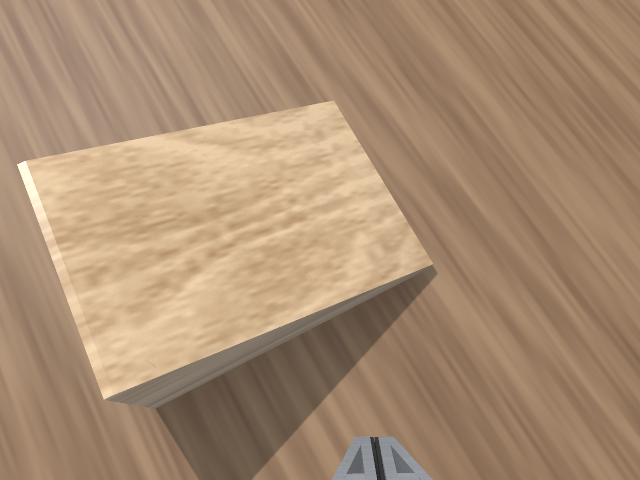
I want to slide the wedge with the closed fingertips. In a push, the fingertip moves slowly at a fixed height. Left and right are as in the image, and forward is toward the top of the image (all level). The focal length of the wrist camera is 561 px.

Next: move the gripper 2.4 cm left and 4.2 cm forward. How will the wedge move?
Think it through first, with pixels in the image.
The push goes from (373, 454) to (269, 270).
In the image, it goes mostly up.
The center of mass is at (206, 247). Projected to the push's height, it's at (203, 242).
The push's line passes right of the center of mass.
Pushing up, right of the center of mass, turns it counterclockwise.
Answer: It slides, and turns counterclockwise by about 10° (seen from above).

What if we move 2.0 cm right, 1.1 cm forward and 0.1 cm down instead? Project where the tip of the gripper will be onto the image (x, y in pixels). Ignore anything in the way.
(458, 403)

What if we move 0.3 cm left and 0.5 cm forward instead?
(359, 430)

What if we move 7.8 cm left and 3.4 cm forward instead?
(47, 306)
